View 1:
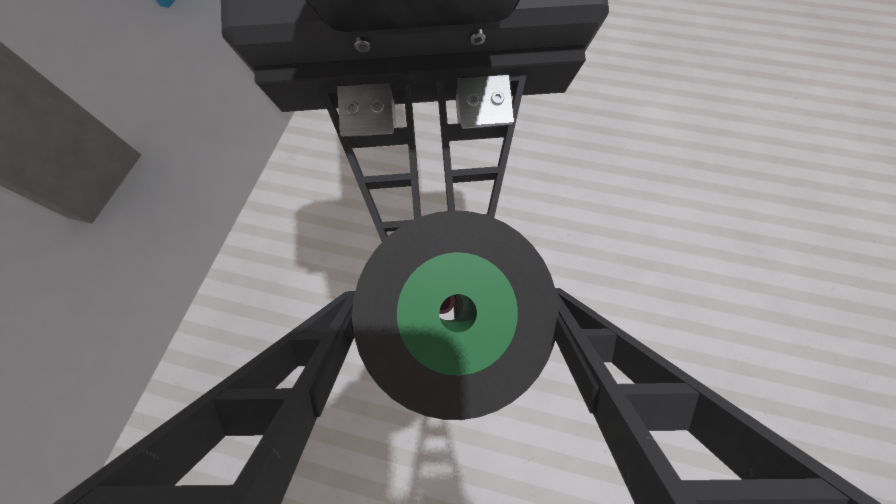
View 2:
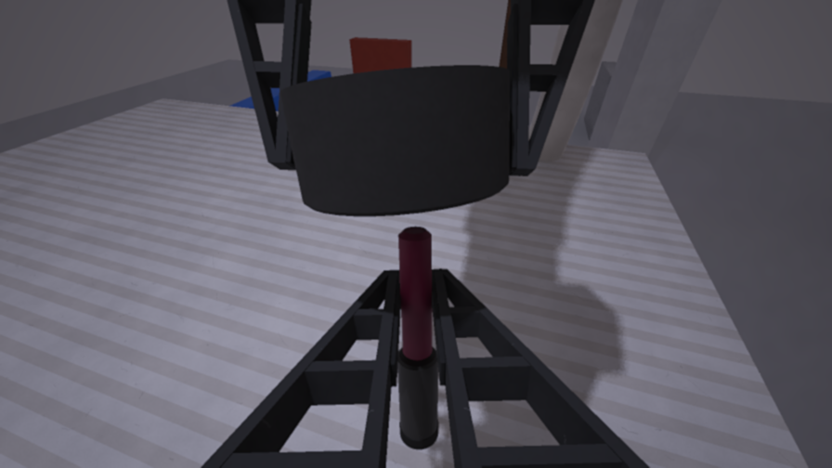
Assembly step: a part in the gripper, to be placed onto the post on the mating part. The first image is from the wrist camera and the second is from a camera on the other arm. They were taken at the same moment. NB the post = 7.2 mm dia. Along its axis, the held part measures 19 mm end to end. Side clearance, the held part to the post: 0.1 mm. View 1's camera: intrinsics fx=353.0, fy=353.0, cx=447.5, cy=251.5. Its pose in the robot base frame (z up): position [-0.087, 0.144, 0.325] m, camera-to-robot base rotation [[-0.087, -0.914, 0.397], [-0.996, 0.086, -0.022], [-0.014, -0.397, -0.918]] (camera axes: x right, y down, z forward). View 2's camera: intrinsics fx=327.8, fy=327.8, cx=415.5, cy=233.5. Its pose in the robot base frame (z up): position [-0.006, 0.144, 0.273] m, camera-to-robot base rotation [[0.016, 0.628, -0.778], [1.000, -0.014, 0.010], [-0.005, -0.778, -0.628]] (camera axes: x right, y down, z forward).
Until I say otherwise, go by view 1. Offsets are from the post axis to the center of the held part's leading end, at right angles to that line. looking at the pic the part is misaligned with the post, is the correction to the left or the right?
to the left

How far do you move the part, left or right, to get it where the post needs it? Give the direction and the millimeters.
1.6 mm left

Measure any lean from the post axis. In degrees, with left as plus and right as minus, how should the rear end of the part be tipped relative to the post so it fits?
+4°

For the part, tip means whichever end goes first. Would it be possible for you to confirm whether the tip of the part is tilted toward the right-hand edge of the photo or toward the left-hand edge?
It is tilted toward the left-hand edge.

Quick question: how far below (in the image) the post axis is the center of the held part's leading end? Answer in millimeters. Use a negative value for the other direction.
+0.4

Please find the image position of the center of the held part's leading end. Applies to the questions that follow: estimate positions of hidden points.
(448, 305)

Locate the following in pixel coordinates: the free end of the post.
(441, 301)

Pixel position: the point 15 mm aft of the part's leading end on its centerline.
(455, 310)

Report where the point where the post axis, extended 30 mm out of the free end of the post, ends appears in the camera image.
(443, 311)

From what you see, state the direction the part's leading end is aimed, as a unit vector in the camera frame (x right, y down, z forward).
[-0.10, 0.07, 0.99]

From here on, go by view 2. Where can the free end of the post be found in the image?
(414, 229)

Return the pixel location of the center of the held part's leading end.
(406, 189)

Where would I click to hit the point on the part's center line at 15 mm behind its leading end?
(398, 111)

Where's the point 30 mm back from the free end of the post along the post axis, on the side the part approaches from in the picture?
(411, 73)

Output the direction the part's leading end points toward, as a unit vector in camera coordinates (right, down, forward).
[0.09, 0.94, 0.32]

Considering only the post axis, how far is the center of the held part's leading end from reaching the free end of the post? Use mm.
8.7 mm

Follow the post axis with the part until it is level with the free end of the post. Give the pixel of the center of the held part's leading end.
(407, 229)

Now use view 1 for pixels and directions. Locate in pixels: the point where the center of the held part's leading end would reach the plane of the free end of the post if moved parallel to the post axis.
(447, 302)
